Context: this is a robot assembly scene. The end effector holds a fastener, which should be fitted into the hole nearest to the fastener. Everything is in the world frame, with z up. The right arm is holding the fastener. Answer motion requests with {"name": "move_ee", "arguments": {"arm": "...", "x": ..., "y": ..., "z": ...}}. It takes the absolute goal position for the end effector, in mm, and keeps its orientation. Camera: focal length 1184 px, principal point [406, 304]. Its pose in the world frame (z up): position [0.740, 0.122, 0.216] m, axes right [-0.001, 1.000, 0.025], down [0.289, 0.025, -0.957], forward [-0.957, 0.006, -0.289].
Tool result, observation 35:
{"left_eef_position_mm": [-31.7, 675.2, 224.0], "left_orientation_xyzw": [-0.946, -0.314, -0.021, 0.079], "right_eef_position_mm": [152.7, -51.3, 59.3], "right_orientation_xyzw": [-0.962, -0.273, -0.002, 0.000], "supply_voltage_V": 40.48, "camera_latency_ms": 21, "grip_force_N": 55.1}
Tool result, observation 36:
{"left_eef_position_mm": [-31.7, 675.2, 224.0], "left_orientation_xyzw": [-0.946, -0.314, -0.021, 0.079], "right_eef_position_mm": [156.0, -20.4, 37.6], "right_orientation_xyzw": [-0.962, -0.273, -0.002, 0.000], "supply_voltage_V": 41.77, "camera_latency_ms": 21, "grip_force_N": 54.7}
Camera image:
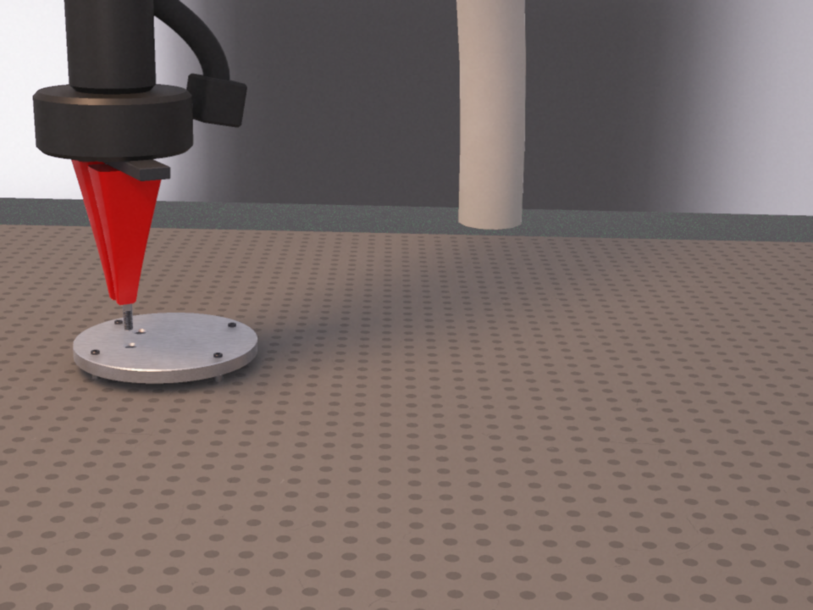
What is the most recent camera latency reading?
21 ms
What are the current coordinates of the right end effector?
[156.0, -20.4, 37.6]
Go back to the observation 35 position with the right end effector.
{"name": "move_ee", "arguments": {"arm": "right", "x": 152.7, "y": -51.3, "z": 59.3}}
